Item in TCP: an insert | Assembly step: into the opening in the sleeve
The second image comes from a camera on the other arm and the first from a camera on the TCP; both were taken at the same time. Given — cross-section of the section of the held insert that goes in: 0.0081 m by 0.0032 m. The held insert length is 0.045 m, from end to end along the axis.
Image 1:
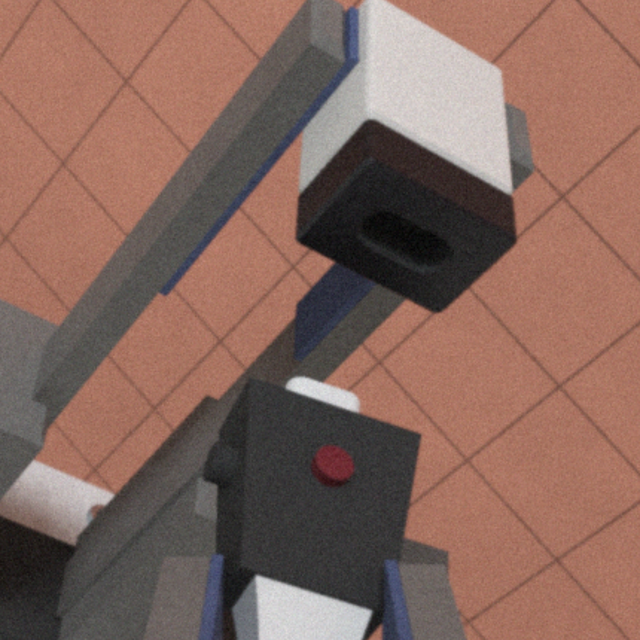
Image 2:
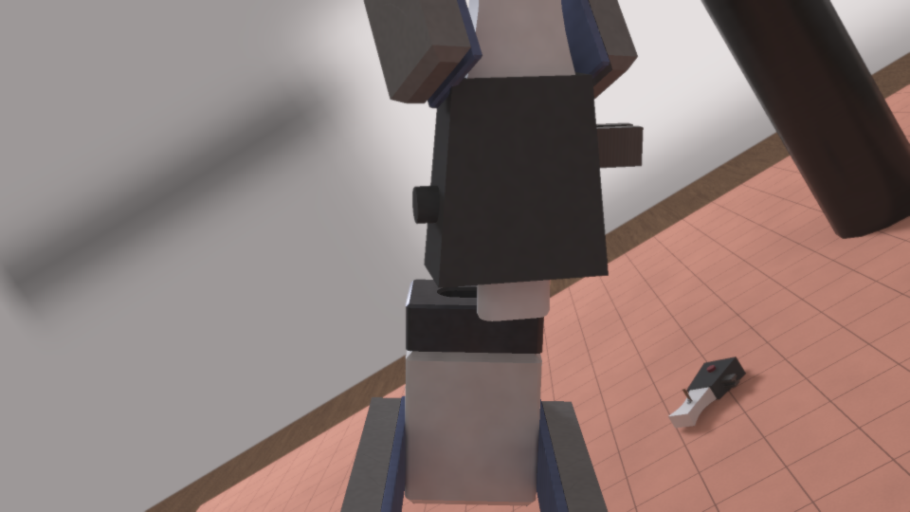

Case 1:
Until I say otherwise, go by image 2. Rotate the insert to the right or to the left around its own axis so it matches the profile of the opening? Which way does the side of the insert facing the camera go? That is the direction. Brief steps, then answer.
Across its tip, its midline runs from (480, 317) to (546, 312)
Matched to the opening, that would run from (479, 315) to (548, 314)
So it's rolled about 12° to the right
So: Left

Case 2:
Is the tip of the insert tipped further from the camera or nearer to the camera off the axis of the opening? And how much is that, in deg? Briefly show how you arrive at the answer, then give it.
If it were straight, the insert would be seen about 72° from end-on
It's seen about 71° from end-on
Its rear end leans 72 - 71 = 1° nearer to the camera, so its tip points further from the camera
So: Further, 1°

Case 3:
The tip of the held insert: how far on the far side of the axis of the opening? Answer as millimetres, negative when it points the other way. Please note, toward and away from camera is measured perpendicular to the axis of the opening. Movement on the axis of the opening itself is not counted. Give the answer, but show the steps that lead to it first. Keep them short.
Image 2: tip at (513, 315), opening at (474, 292)
Image 1: tip at (322, 393), opening at (405, 242)
Let g be the gap along the axis, d the offset away from image 2's camera, and s the offset to the right in image 2
s ≈ 4.8 mm
In image 2 it looks -2.4 mm out along the axis: 0.96 g + 0.28 d - 0.01 s = -2.4
In image 1 it looks 15.4 mm out along the axis: 0.67 g - 0.57 d + 0.47 s = 15.4
Solving: g = 3.2 mm, d = -19.3 mm
So: -19.3

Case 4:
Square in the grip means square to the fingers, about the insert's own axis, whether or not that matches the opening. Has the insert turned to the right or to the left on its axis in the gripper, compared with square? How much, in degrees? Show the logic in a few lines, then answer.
Across its tip, its midline runs from (480, 317) to (546, 312)
Square in the fingers, that would run from (484, 321) to (541, 308)
So it's rolled about 20° to the left
So: Left, 20°

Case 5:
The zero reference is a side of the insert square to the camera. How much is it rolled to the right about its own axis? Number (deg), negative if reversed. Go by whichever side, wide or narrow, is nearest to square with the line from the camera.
+15

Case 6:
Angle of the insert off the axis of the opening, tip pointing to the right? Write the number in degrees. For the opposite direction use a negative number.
+2

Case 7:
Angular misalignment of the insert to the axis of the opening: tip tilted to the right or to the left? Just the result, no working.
Right
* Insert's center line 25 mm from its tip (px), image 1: (302, 600)
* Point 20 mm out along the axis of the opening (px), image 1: (407, 401)
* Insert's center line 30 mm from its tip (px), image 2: (514, 34)
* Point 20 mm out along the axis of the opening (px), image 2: (478, 141)
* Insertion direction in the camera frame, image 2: [-0.02, 0.97, 0.24]
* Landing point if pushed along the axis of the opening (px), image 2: (512, 341)
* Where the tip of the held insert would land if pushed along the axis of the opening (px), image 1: (323, 371)

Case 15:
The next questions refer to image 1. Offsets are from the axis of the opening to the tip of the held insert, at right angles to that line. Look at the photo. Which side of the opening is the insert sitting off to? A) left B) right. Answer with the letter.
A

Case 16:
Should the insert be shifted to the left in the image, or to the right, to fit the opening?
It should be shifted to the right.
